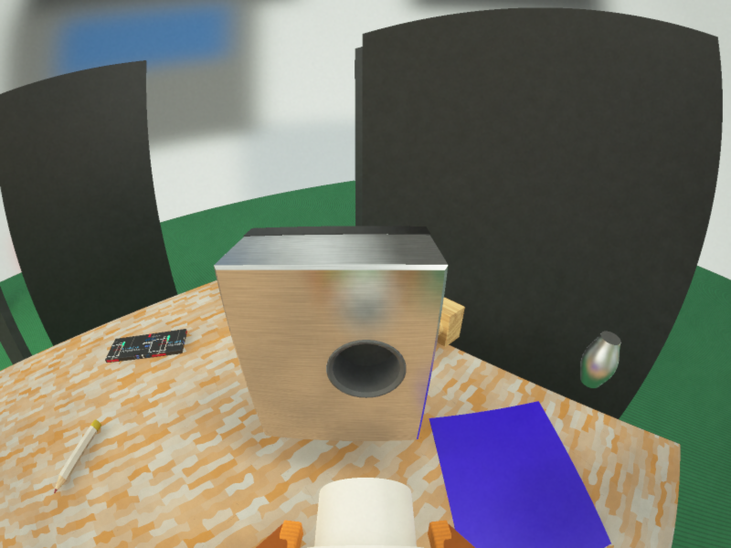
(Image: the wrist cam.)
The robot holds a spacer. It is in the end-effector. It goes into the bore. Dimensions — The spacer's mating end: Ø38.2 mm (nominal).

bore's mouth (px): (366, 372)
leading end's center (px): (365, 496)
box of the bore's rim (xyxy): [332, 346, 400, 394]
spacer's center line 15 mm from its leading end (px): (365, 527)
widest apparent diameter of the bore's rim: 68 px
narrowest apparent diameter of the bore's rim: 48 px
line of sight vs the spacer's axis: 67°
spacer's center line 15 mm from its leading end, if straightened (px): (365, 527)
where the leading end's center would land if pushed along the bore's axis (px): (365, 380)
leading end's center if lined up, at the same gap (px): (366, 490)
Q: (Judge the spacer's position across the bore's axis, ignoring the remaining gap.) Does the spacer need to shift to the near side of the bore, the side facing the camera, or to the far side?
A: near
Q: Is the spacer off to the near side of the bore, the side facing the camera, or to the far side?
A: far
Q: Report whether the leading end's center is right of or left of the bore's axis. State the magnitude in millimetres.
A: 0 mm
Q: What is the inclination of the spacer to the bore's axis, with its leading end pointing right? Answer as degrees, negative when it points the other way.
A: 0
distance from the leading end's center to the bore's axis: 7 mm
